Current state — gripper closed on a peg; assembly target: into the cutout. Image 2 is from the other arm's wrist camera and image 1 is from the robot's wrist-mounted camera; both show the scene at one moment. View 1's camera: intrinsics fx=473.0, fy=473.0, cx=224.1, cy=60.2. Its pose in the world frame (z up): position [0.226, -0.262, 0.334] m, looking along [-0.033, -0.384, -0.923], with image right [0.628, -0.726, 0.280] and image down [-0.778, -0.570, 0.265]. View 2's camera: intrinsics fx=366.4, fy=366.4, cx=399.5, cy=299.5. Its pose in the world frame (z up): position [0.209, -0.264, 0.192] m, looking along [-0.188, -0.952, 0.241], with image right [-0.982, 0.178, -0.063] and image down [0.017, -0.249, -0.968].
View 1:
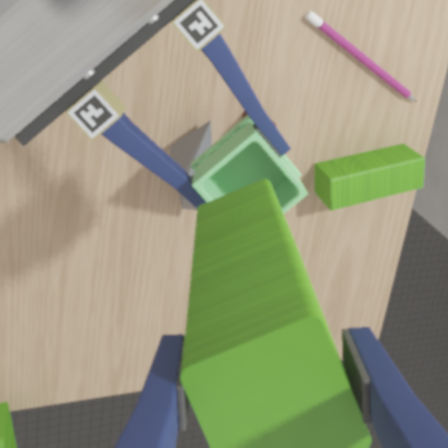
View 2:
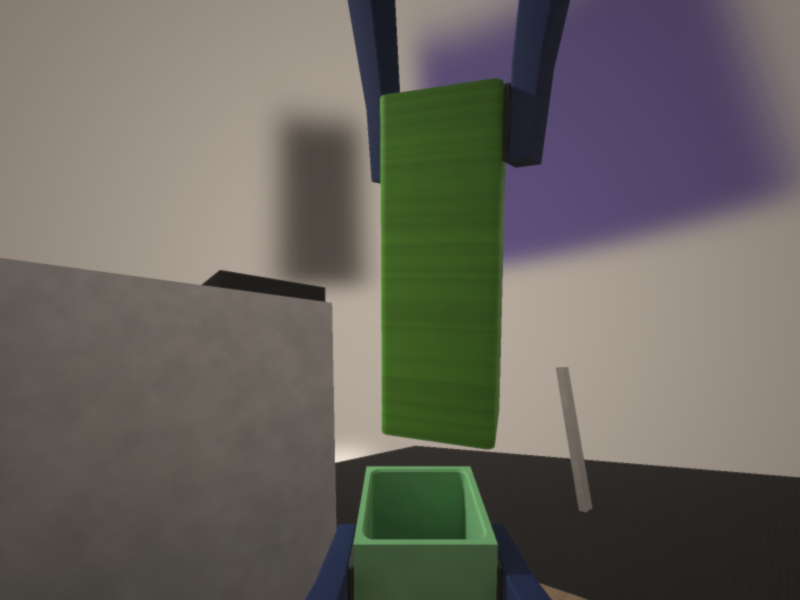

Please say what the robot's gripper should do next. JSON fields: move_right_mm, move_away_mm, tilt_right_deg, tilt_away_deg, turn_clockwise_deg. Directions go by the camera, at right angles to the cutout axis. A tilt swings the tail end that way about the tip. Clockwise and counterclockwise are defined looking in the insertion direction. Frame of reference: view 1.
{"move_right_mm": 4.6, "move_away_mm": -6.5, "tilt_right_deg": 0, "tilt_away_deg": 0, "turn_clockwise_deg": -18}
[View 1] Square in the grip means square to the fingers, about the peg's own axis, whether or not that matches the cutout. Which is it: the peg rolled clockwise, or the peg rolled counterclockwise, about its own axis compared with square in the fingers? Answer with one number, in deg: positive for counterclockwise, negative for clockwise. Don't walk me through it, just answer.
20
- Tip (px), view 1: (246, 227)
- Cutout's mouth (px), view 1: (250, 189)
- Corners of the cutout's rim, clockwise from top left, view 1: (200, 185), (254, 139), (300, 193), (246, 238)
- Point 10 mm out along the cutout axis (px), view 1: (252, 197)
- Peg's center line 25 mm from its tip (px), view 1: (251, 258)
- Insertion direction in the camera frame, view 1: [-0.02, -0.06, 1.00]
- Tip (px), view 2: (444, 418)
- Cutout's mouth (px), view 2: (421, 499)
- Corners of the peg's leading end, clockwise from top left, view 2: (410, 396), (499, 406), (494, 450), (379, 433)
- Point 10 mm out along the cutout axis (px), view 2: (421, 467)
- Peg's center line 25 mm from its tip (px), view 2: (445, 337)
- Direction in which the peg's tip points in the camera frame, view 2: [0.00, 1.00, 0.09]
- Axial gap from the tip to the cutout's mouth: 23.3 mm
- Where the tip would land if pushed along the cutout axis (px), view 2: (444, 492)
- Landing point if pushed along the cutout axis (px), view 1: (242, 205)
